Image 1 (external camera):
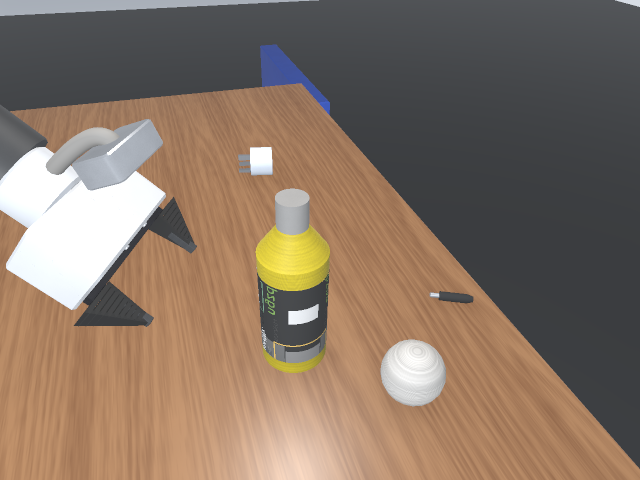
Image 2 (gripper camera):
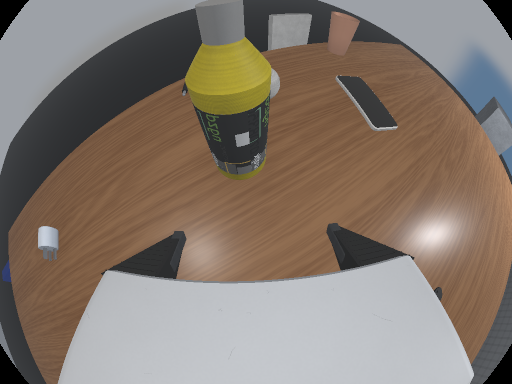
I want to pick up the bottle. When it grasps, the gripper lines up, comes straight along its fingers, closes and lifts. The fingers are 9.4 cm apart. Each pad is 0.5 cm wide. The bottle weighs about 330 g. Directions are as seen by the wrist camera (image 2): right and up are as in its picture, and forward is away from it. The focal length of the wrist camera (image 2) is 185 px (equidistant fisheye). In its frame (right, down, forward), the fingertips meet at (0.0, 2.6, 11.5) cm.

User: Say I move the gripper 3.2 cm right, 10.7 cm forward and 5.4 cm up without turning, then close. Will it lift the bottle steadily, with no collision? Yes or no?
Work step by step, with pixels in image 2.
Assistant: Open fingertips: (243, 170) and (318, 168)
Their height above the table: 0.3 cm
Way in: a finger hits the bottle at (241, 173).
Answer: No

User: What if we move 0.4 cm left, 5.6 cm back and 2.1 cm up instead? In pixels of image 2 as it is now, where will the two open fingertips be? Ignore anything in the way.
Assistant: (123, 212) and (372, 200)

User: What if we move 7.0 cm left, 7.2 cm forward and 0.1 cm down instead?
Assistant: (153, 218) and (233, 216)
